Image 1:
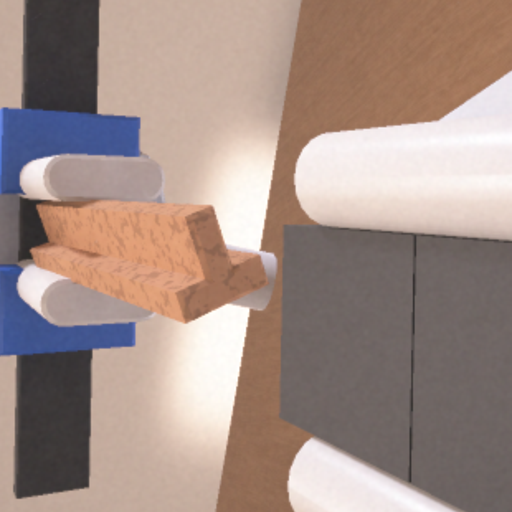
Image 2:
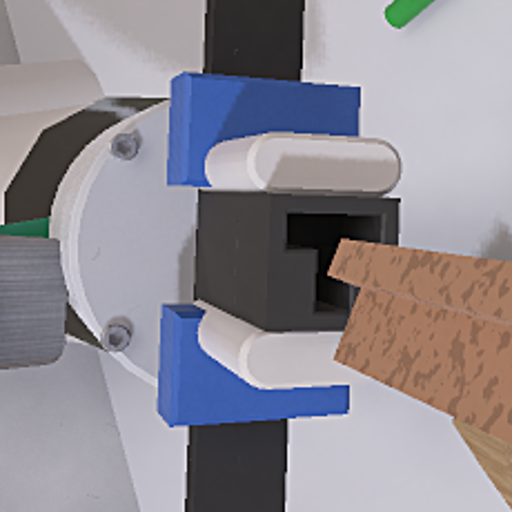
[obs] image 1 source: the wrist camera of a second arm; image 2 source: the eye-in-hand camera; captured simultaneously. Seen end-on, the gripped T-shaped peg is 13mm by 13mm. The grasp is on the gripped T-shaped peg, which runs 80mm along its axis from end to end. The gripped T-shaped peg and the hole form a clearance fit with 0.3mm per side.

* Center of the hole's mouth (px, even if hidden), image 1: (359, 315)
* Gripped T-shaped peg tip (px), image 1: (216, 258)
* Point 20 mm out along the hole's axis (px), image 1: (263, 292)
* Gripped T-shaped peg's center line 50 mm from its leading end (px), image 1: (97, 236)
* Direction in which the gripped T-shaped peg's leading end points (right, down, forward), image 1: [0.53, 0.01, -0.85]
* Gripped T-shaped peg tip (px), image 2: (368, 310)
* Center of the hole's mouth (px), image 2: (335, 262)
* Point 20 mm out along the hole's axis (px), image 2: (385, 273)
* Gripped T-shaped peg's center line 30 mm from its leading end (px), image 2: (480, 345)
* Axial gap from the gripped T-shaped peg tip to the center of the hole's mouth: 25.5 mm
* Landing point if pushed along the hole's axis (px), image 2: (305, 291)
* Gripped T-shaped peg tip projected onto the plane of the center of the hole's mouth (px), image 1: (328, 278)
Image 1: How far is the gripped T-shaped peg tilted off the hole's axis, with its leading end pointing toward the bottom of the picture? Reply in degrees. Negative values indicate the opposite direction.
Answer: 0
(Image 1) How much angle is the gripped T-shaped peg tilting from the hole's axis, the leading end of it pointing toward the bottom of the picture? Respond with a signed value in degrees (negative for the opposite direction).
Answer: 0
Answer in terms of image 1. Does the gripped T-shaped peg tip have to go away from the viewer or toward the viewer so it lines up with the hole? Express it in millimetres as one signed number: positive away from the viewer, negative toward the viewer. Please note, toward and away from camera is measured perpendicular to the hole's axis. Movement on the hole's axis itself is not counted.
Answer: +4.8
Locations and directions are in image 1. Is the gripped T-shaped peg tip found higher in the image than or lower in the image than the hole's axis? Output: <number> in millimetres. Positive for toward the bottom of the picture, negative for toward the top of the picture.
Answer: -3.0
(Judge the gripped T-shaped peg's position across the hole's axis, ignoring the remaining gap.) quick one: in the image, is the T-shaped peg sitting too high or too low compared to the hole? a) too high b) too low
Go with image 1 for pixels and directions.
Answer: a
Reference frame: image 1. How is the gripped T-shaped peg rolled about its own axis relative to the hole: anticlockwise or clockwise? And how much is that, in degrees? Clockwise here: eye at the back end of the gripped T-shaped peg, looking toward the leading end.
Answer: Clockwise, 21°
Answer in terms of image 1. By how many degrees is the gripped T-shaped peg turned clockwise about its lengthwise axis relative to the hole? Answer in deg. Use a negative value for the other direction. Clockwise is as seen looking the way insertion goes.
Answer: +21
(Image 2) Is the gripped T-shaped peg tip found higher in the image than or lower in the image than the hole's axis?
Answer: Lower
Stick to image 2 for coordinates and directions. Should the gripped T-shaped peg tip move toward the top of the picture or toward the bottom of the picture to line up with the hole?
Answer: Up
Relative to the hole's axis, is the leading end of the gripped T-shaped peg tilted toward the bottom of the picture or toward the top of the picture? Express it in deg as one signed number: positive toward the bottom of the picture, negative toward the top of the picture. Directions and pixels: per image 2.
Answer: 0
